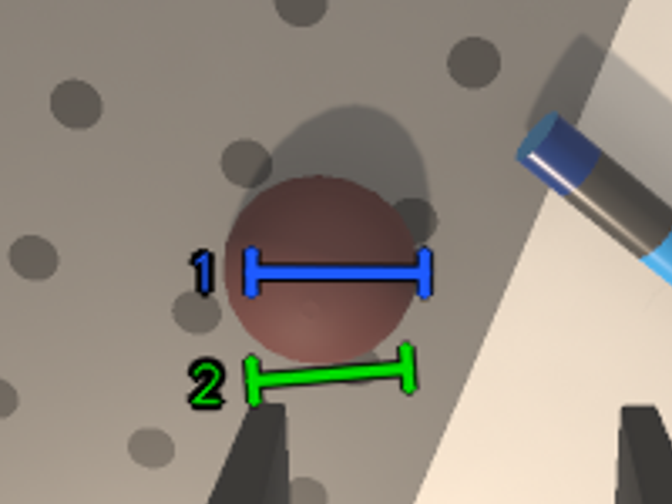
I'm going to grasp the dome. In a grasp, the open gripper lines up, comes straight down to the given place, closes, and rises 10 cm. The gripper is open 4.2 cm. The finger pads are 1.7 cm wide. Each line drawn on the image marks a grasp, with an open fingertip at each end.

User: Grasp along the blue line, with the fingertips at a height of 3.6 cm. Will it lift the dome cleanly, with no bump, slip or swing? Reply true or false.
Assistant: false
